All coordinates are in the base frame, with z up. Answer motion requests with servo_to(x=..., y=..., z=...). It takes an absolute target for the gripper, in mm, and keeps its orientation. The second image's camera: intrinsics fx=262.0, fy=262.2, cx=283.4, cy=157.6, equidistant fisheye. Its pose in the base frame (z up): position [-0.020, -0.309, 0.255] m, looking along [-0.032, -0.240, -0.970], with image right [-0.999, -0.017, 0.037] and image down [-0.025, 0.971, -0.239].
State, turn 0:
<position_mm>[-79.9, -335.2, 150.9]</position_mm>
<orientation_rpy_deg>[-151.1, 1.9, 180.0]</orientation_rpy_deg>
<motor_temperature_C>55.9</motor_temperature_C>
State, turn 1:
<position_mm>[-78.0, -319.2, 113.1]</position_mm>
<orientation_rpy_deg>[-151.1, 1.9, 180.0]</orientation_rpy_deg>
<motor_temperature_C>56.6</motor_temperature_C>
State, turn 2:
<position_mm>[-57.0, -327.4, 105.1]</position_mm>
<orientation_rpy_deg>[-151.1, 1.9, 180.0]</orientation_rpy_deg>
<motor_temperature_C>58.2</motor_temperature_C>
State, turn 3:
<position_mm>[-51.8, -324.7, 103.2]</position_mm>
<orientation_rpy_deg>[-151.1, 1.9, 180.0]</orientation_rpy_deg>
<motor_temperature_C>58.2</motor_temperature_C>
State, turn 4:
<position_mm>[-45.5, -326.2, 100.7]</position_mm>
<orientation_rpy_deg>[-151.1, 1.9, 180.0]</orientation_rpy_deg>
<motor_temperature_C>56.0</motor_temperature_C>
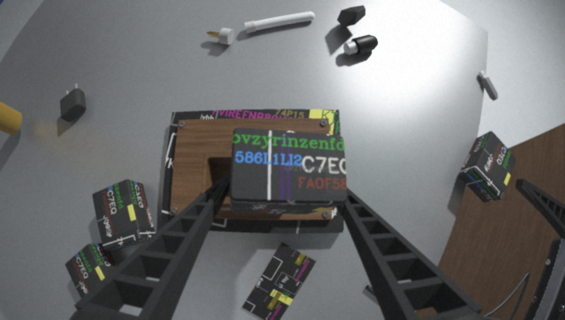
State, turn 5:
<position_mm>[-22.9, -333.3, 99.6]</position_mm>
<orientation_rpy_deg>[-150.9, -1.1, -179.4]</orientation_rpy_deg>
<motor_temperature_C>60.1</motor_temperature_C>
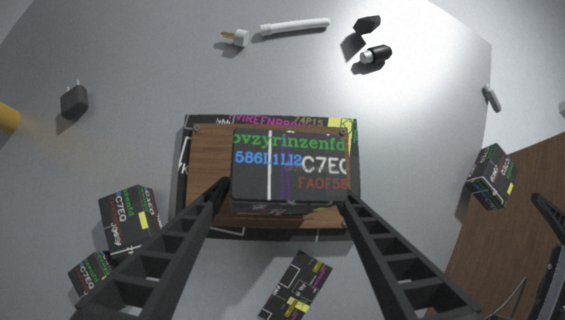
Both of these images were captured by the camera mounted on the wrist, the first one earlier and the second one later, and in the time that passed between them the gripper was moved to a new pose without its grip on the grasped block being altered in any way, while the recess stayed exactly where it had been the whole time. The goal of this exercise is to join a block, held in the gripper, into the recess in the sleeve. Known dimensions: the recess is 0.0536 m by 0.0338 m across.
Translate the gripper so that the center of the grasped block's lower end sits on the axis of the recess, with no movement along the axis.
servo_to(x=-22.9, y=-333.3, z=99.6)
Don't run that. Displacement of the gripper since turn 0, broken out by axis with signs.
[57.0, 1.9, -51.3]
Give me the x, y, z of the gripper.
[-22.9, -333.3, 99.6]
